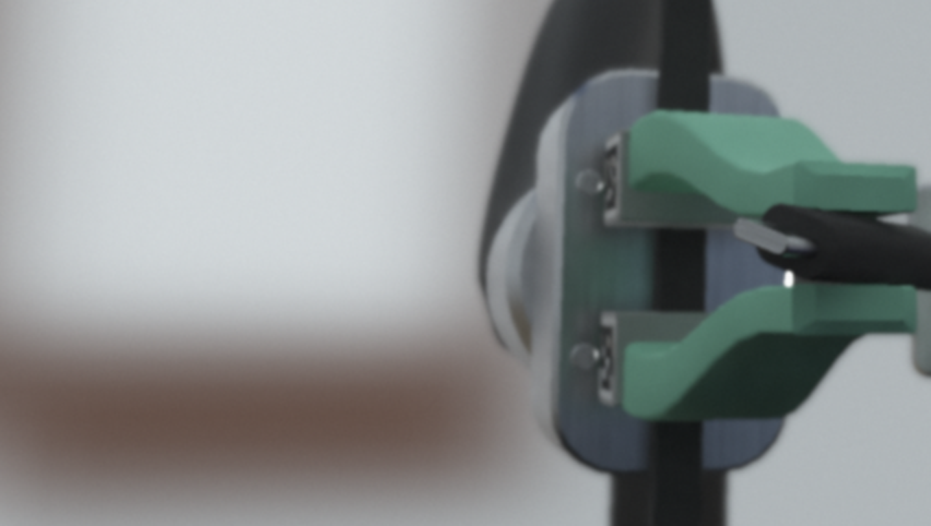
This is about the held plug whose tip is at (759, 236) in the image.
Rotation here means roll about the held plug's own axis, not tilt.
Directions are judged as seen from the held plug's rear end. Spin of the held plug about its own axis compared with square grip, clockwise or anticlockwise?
anticlockwise
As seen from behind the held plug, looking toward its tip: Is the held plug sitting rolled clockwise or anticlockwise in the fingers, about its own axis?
anticlockwise
